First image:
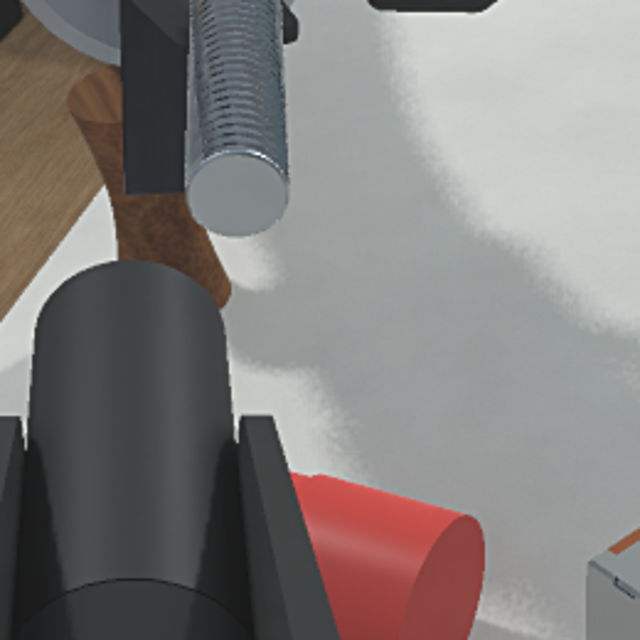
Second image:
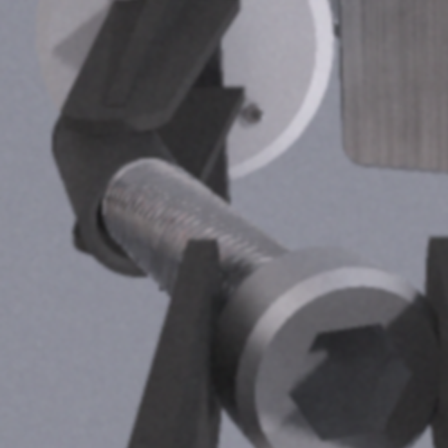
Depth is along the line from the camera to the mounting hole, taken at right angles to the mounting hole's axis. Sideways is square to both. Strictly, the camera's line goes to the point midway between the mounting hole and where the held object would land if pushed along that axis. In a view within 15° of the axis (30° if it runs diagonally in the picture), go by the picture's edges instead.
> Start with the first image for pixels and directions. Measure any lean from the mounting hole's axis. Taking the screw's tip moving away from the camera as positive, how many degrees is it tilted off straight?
5°
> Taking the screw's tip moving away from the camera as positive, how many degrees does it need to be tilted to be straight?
-5°
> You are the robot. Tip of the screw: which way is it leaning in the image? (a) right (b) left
b
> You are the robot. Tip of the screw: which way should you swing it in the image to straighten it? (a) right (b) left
a
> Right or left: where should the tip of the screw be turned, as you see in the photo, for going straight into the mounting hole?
right
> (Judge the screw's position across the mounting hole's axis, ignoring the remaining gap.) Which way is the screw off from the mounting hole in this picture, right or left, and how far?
Right, 11.8 mm
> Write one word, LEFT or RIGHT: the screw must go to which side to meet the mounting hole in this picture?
LEFT
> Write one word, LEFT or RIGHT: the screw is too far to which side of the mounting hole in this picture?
RIGHT
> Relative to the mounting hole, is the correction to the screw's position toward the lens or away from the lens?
Toward the lens
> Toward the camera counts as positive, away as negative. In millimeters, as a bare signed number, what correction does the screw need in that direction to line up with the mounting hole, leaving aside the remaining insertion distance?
3.9
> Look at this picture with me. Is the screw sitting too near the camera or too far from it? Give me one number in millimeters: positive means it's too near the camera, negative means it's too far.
-3.9 mm
